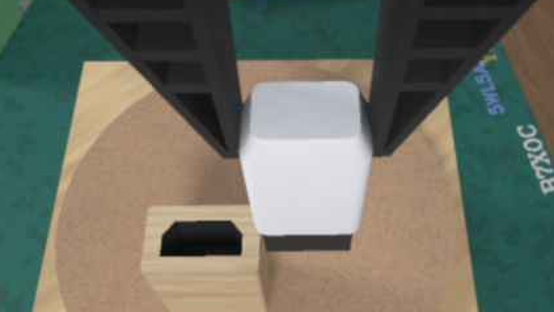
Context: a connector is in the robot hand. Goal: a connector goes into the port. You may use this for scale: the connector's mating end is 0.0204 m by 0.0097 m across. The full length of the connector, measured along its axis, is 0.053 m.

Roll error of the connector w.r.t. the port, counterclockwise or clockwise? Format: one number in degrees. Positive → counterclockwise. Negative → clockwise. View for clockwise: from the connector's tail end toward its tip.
0.0

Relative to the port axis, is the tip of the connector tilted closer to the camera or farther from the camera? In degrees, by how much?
0.4 degrees farther

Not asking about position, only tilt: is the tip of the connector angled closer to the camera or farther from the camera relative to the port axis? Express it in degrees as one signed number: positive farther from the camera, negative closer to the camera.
+0.4

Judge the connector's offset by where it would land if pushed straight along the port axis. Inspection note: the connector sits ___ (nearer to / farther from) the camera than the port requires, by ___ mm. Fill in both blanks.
Nearer to, 6.6 mm

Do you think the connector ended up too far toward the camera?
Yes

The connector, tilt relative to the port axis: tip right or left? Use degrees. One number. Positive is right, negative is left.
+0.5
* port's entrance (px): x=201, y=238
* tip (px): x=308, y=233
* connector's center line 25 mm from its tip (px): x=306, y=186
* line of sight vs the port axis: 25.3 degrees
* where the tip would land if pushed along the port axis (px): x=308, y=240
